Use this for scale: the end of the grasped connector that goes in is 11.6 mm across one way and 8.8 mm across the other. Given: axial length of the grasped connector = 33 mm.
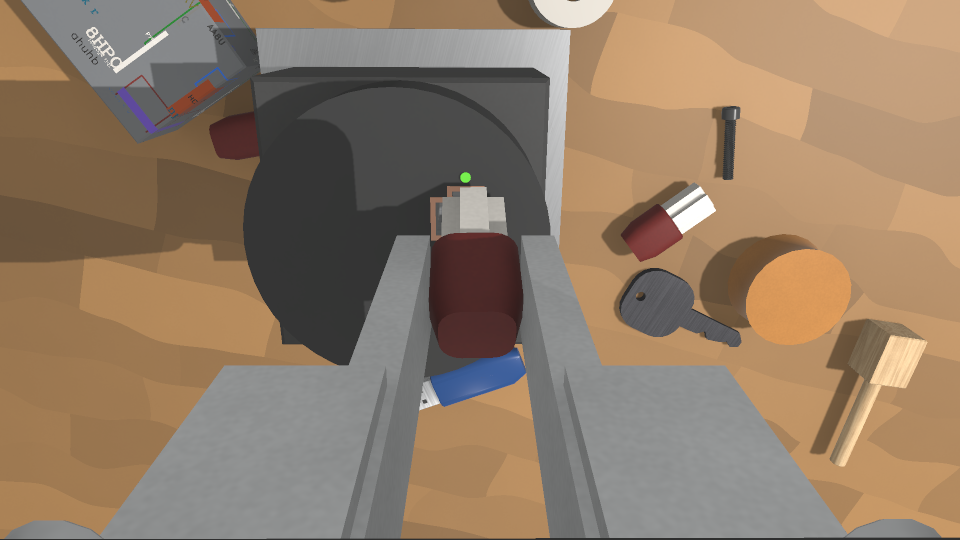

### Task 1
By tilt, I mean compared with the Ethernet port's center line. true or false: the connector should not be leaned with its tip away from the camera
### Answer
false

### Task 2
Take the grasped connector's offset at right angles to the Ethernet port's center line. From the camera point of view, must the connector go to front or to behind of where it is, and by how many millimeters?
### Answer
To behind, 2.3 mm

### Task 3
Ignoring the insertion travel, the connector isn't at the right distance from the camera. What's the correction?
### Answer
Move it farther from the camera.

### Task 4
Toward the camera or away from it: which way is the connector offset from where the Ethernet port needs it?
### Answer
Toward

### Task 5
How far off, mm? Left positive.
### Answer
-1.4 mm
